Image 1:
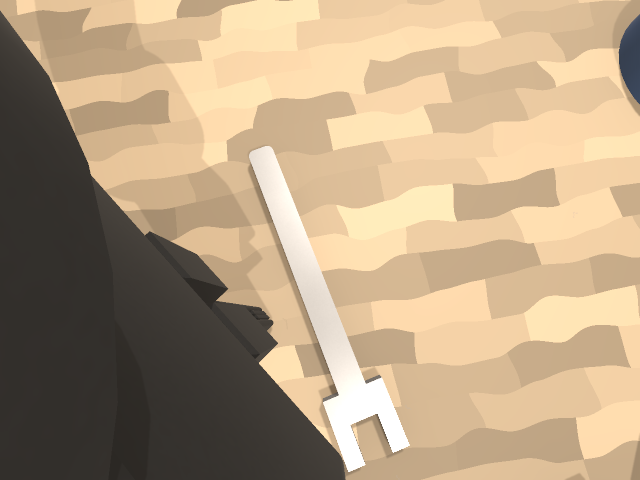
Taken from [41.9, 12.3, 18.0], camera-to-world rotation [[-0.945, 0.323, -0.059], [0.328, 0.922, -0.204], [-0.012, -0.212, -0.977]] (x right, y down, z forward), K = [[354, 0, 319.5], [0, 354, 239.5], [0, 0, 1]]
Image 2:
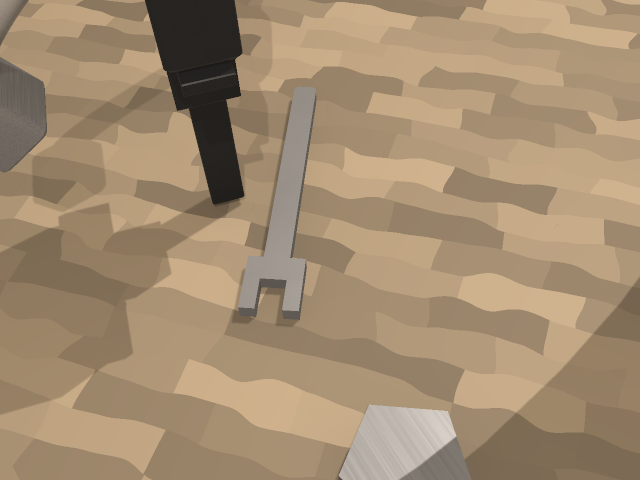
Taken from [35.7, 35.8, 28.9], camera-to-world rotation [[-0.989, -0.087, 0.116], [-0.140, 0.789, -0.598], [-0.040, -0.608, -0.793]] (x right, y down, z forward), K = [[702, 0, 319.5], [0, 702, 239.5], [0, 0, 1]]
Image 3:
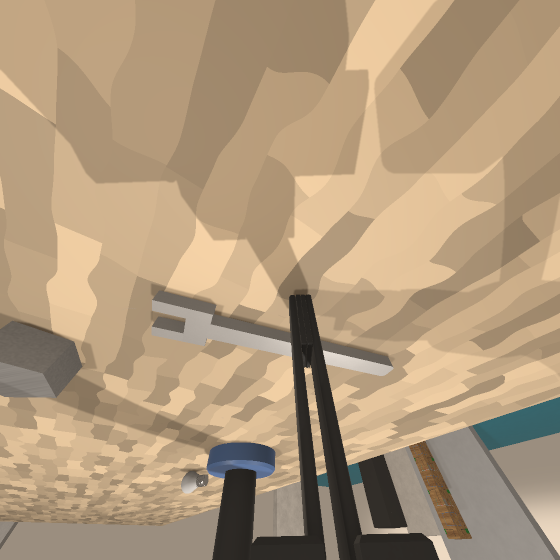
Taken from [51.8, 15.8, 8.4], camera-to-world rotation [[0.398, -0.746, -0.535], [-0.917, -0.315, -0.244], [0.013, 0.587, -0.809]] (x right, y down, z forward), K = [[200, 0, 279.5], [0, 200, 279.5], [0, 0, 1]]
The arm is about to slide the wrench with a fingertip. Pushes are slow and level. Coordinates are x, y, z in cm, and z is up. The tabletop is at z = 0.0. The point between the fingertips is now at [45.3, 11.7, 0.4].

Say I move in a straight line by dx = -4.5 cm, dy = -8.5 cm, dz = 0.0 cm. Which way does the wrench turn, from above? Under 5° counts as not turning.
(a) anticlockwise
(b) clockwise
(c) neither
b

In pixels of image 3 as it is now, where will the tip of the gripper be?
[371, 377]

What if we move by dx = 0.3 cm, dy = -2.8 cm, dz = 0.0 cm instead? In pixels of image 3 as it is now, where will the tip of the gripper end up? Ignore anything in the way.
[346, 317]

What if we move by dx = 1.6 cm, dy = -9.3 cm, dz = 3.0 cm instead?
[486, 378]
